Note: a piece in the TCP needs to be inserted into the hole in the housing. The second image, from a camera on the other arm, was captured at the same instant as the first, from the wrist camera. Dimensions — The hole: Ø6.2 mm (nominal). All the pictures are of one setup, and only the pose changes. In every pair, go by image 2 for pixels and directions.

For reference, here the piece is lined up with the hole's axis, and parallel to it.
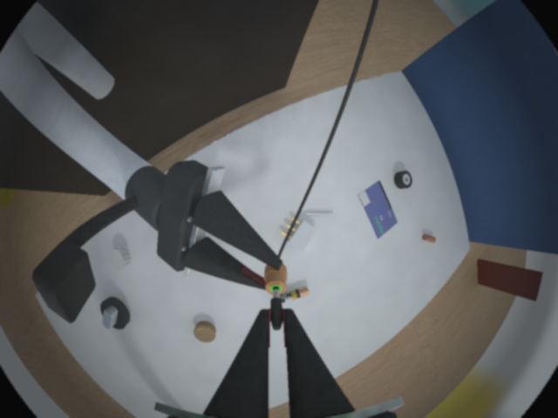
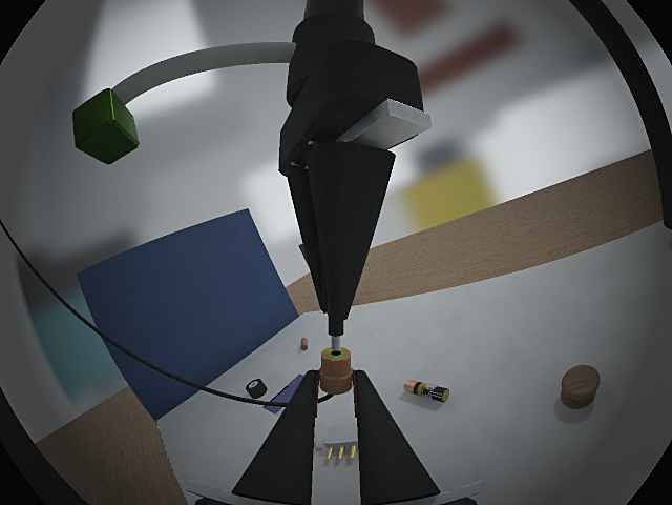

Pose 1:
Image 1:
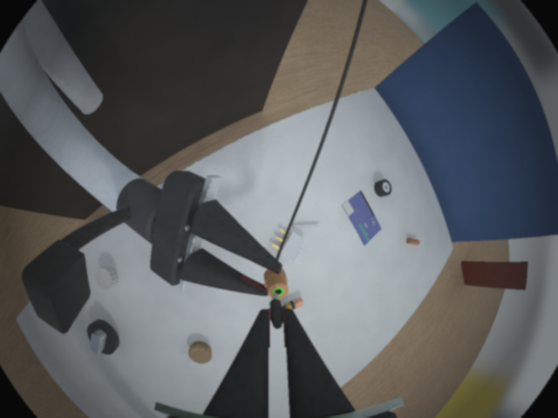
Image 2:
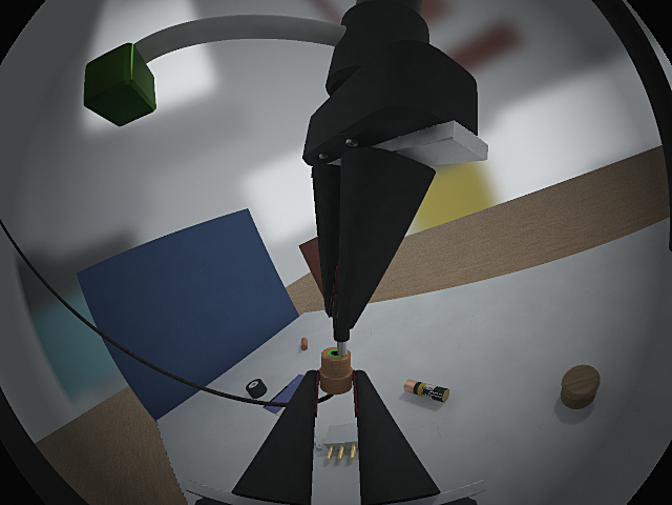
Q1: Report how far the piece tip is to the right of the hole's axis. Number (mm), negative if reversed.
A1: 4
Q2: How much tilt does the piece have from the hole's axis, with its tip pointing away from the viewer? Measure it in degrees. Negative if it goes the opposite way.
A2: 6
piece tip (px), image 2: (342, 354)
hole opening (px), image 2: (335, 353)
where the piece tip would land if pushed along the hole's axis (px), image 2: (342, 354)
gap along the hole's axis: 0 mm

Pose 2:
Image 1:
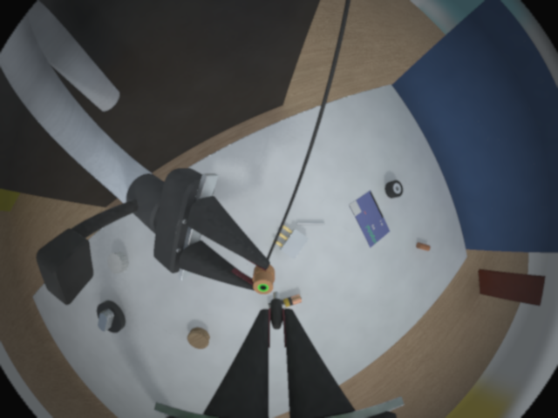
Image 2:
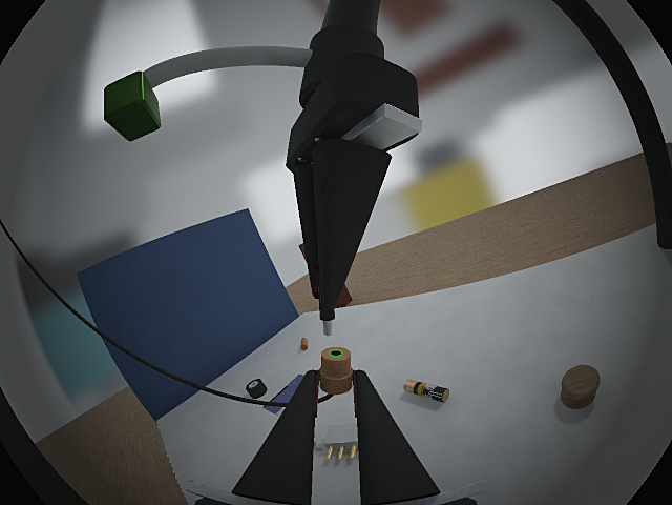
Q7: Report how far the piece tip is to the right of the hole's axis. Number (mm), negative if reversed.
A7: -5
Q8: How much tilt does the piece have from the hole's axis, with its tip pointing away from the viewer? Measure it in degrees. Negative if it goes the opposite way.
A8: 1
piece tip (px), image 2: (328, 334)
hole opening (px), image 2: (335, 353)
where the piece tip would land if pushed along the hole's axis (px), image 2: (328, 345)
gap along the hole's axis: 8 mm

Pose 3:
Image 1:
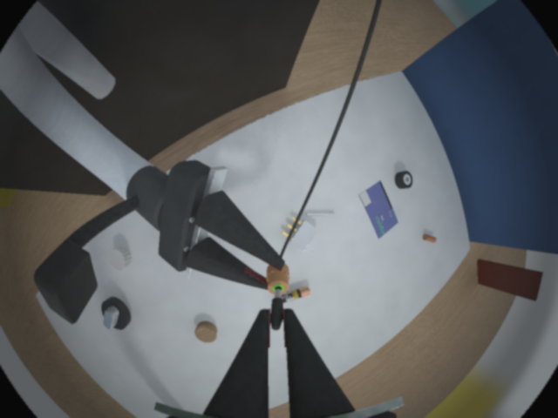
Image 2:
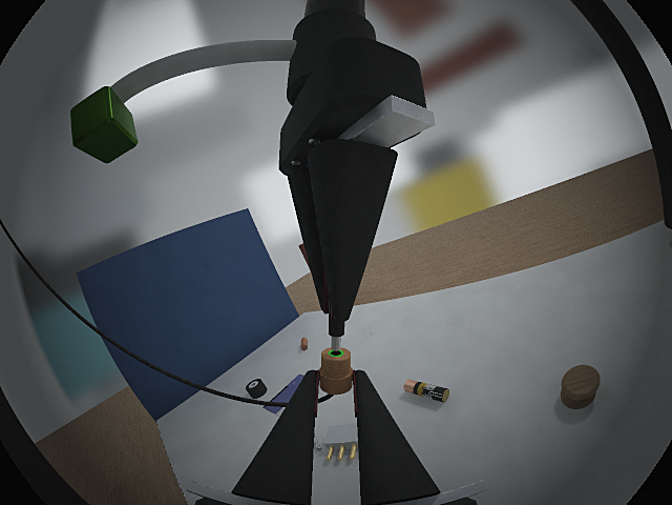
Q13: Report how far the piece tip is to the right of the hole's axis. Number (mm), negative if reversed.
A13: 0
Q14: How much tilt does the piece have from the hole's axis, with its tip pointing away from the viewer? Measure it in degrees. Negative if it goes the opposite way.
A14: 4
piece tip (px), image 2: (335, 349)
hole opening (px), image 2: (335, 353)
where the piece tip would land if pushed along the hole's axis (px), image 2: (335, 353)
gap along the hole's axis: 2 mm
